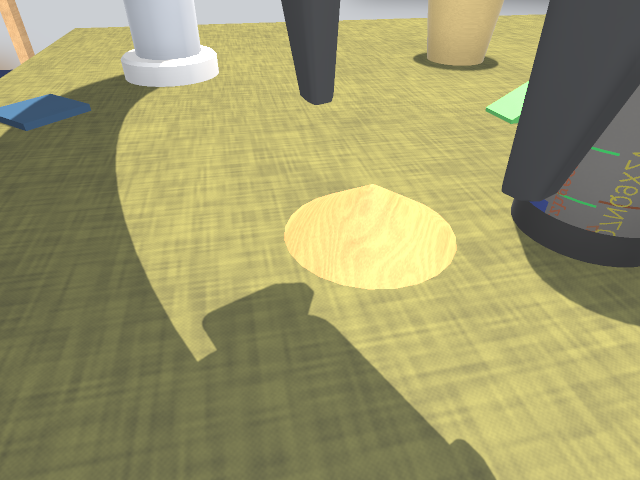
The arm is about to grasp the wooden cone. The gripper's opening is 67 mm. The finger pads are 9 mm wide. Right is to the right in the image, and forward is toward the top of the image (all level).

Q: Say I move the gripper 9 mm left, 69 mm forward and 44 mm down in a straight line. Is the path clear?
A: Yes.
